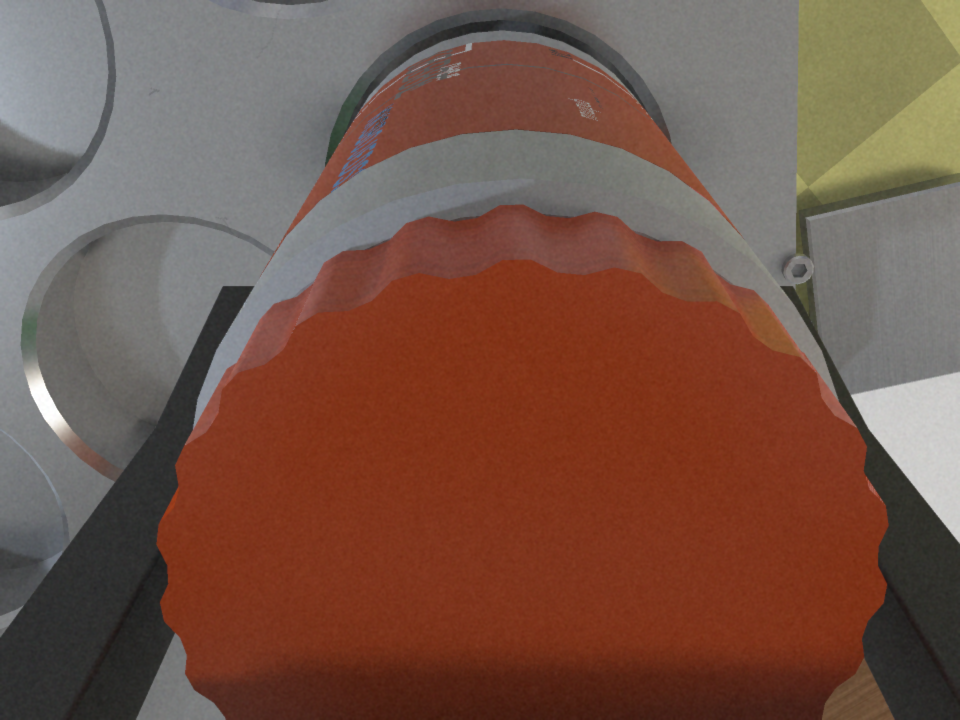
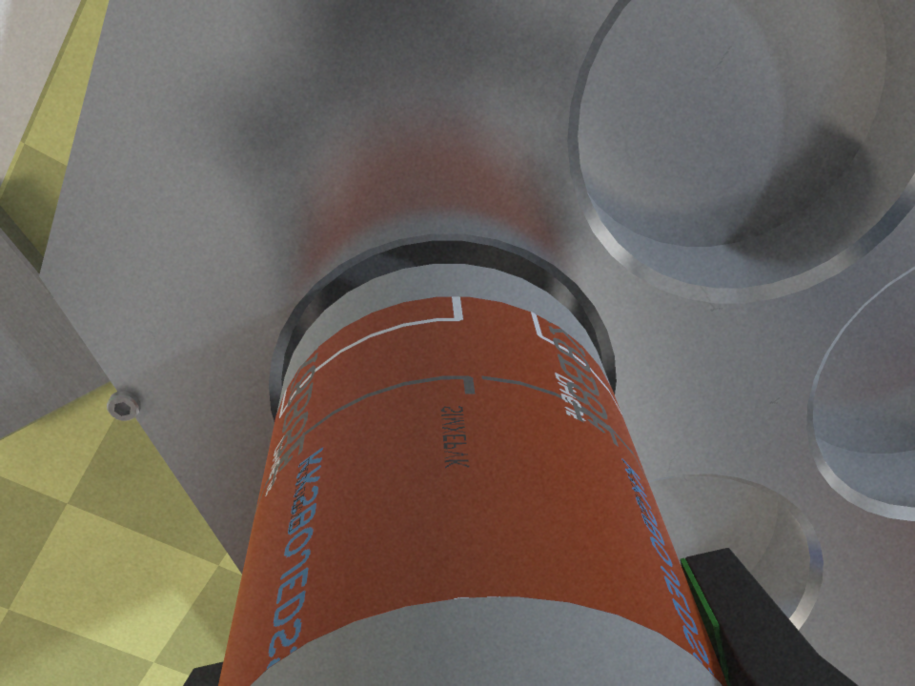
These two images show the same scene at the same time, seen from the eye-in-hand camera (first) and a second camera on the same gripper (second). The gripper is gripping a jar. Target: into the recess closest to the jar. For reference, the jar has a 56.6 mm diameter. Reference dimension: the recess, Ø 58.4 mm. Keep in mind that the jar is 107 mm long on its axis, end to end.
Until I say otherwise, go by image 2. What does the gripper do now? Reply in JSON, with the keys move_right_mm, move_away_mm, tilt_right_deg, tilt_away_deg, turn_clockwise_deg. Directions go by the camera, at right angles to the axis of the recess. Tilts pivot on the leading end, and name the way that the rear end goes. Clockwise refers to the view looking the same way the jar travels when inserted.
{"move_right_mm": 0.1, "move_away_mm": -0.1, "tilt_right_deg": 0, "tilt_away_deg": 0, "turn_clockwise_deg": 0}
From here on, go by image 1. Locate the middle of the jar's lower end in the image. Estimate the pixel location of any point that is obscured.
(500, 199)
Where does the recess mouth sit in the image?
(499, 194)
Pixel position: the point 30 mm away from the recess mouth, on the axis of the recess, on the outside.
(502, 249)
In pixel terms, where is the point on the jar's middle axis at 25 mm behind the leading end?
(503, 246)
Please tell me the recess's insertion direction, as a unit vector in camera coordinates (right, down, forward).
[0.00, -0.44, 0.90]
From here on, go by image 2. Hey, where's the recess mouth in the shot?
(444, 395)
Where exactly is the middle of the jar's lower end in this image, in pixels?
(445, 406)
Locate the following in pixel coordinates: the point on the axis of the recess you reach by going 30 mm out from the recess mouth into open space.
(453, 500)
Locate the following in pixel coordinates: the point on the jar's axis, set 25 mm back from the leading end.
(452, 494)
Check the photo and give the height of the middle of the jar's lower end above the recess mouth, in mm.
3.4
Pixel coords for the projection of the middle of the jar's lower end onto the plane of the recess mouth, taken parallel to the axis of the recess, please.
(444, 396)
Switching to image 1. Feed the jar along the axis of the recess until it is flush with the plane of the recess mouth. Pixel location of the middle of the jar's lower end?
(500, 194)
